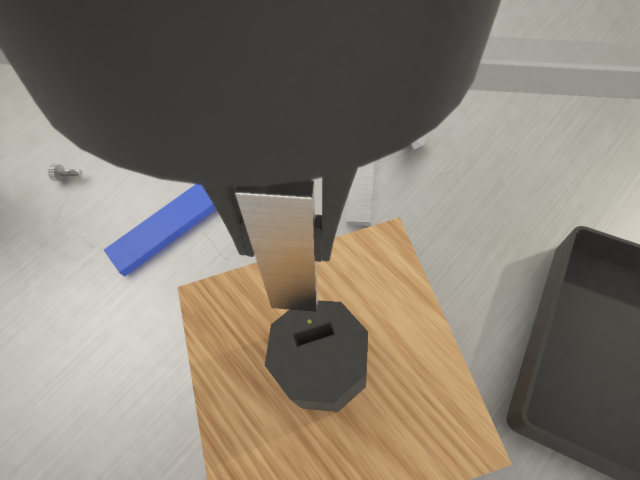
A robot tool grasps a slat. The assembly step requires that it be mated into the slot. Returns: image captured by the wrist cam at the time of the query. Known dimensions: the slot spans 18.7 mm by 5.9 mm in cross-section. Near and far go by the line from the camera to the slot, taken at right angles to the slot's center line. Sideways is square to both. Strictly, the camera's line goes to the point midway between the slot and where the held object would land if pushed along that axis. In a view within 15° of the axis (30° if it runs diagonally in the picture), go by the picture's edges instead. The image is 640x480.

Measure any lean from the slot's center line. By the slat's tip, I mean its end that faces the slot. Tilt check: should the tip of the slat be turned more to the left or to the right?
right
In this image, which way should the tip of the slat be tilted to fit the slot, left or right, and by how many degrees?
Right, 5 degrees
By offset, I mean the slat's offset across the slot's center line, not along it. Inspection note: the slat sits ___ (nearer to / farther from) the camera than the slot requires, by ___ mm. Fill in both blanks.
Farther from, 4.8 mm
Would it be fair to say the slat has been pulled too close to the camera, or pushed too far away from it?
pushed
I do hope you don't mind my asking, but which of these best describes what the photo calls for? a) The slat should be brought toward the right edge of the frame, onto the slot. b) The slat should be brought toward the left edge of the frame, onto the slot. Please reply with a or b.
a
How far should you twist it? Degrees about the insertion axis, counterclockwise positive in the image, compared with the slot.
+21
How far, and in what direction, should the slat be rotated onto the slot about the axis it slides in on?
21 degrees counterclockwise
